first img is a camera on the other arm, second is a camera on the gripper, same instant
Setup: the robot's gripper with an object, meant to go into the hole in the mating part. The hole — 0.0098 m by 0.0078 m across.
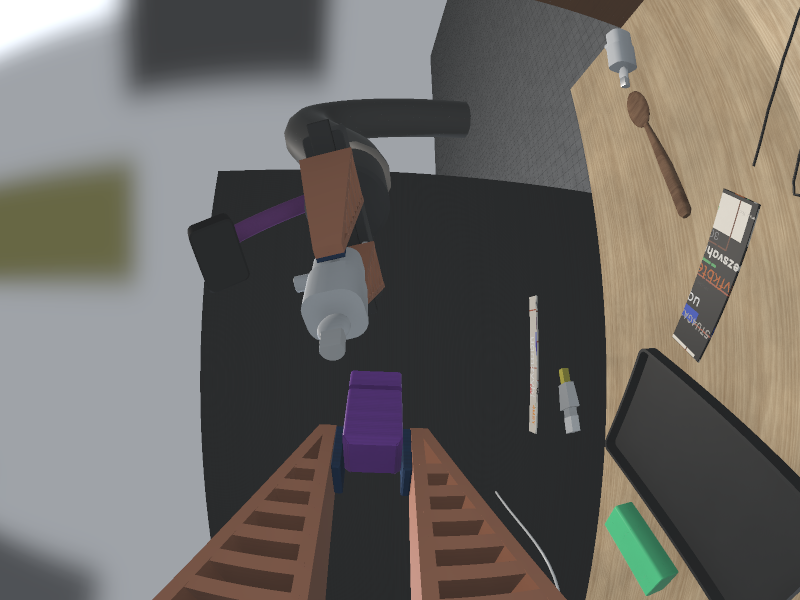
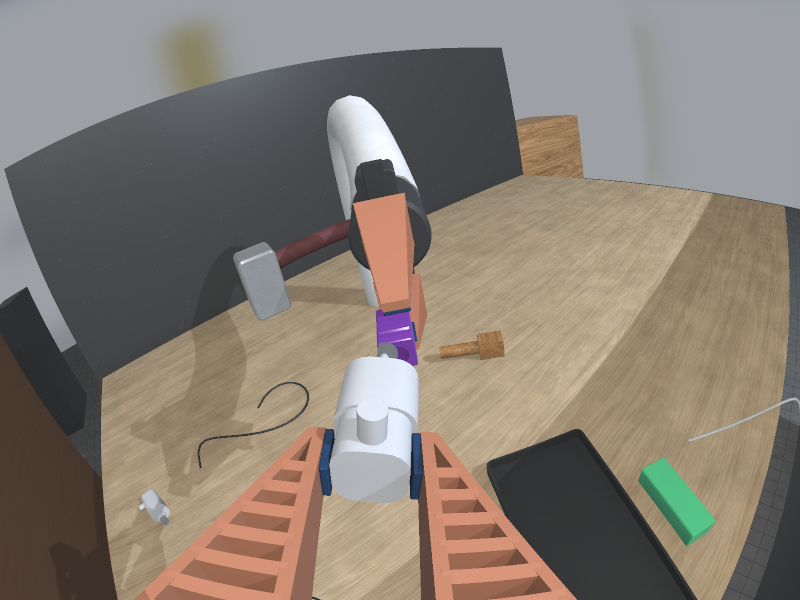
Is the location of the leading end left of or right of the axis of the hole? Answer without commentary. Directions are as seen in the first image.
Left
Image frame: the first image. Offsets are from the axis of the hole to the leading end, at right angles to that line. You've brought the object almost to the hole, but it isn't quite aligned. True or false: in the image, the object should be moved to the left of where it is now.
False
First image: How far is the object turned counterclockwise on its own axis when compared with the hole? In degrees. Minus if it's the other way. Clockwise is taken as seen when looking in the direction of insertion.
-14
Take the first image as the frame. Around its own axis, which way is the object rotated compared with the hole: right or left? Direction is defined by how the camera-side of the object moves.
Left
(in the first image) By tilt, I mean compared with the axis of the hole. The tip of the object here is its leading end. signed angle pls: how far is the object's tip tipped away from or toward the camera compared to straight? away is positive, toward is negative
+5°
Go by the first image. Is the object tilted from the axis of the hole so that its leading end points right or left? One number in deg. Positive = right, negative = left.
5
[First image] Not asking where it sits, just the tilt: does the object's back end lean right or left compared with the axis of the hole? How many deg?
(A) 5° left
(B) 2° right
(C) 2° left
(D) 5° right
A
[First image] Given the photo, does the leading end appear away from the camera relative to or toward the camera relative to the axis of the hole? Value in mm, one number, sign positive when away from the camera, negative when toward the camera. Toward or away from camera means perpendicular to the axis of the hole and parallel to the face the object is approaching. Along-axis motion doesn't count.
-1
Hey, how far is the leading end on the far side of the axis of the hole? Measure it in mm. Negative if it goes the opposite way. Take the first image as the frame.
-1
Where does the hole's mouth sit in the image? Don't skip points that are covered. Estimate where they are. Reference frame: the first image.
(375, 389)
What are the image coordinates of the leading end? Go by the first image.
(332, 351)
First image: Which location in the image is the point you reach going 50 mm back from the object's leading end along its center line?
(338, 278)
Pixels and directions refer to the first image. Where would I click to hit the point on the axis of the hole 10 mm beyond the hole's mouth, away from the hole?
(376, 370)
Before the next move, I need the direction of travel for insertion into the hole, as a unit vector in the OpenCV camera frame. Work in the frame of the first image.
[0.01, 0.47, -0.88]
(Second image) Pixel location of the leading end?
(385, 352)
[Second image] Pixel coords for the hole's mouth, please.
(398, 355)
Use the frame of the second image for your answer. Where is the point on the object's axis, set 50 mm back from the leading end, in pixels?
(372, 455)
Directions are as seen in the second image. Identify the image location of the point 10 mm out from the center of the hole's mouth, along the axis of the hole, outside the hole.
(399, 370)
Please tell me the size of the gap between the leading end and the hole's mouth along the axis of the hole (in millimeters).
16 mm
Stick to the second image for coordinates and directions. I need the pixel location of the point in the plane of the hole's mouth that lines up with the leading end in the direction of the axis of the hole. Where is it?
(384, 327)
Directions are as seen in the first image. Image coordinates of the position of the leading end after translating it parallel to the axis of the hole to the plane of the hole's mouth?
(325, 380)
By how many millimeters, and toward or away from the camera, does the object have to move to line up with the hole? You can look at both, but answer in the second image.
16 mm away from the camera.
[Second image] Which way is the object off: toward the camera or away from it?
Toward the camera, 16 mm.
